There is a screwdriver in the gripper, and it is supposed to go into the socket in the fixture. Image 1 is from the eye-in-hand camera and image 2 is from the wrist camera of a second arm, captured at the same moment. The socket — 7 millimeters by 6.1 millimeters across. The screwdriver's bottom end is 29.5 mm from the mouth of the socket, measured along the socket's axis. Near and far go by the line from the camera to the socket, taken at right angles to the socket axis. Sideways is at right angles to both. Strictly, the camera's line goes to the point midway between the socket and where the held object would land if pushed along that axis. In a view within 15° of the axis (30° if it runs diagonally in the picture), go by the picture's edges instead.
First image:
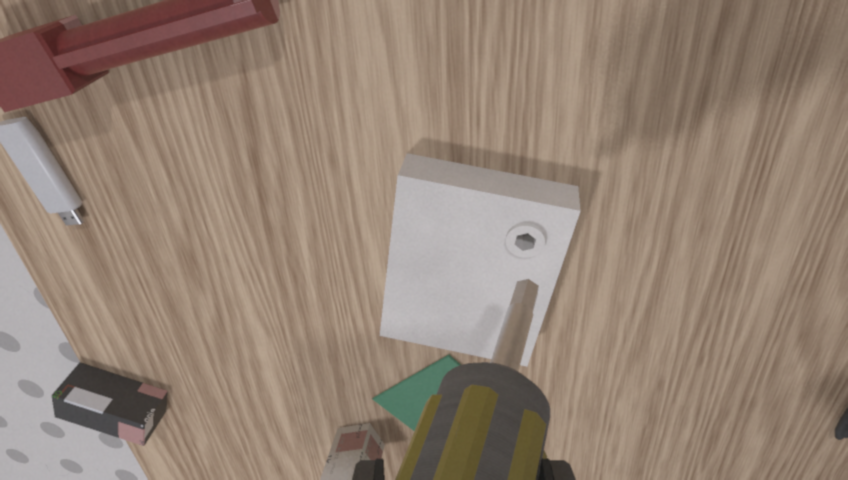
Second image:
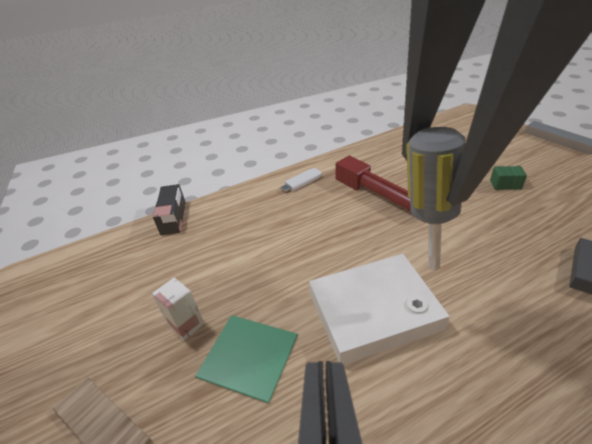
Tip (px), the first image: (527, 287)
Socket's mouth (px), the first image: (525, 242)
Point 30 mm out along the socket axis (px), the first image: (522, 306)
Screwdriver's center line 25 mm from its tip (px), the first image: (507, 356)
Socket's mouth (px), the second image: (417, 303)
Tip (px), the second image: (434, 267)
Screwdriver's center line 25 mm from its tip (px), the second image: (434, 230)
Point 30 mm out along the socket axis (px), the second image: (423, 270)
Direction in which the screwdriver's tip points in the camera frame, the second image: [0.17, 0.82, 0.54]
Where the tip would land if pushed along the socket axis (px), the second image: (426, 300)
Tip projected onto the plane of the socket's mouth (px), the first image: (529, 224)
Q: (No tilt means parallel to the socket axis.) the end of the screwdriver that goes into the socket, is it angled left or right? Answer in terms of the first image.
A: right
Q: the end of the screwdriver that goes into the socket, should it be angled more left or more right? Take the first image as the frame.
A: left
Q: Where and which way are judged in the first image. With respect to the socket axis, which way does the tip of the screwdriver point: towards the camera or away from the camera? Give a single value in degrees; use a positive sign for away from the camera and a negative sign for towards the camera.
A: -1
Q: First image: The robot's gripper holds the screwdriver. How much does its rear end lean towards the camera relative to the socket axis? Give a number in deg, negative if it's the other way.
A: -1
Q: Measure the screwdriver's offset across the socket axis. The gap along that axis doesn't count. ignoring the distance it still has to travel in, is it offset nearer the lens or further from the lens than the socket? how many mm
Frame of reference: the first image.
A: nearer the lens, 6.4 mm
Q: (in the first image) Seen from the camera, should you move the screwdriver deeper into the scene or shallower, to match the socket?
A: Deeper
